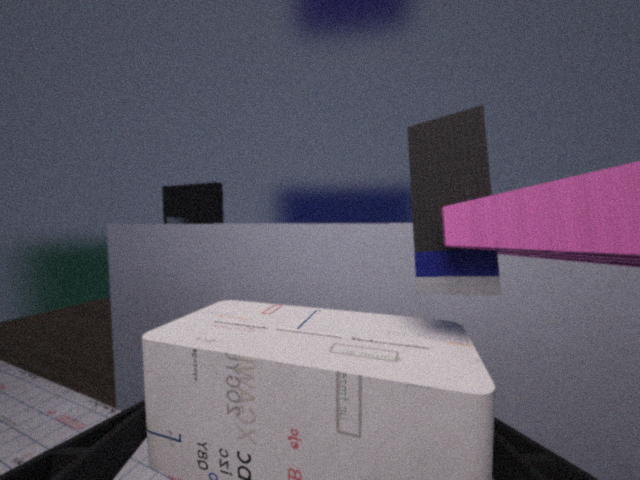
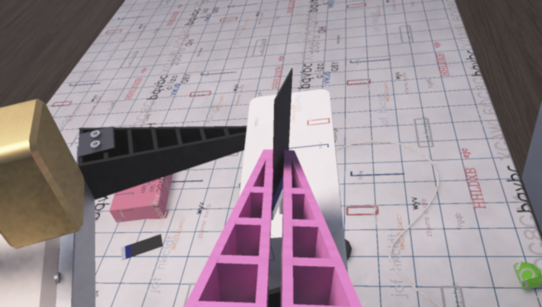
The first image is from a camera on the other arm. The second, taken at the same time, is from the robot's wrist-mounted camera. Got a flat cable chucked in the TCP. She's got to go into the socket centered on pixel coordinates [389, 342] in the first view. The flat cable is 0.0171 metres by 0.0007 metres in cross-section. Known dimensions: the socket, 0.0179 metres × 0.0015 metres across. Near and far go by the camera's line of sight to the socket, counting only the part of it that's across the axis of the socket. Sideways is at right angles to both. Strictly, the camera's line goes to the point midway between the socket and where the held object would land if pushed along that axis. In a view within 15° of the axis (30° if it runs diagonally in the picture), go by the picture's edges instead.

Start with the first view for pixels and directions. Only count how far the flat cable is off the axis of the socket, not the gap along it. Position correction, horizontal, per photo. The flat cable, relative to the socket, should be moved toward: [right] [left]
Left
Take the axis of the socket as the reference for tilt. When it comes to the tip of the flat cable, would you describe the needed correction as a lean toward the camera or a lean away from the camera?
Away
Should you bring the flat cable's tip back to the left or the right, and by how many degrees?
The left, 4°
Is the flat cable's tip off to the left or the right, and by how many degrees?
The right, 4°
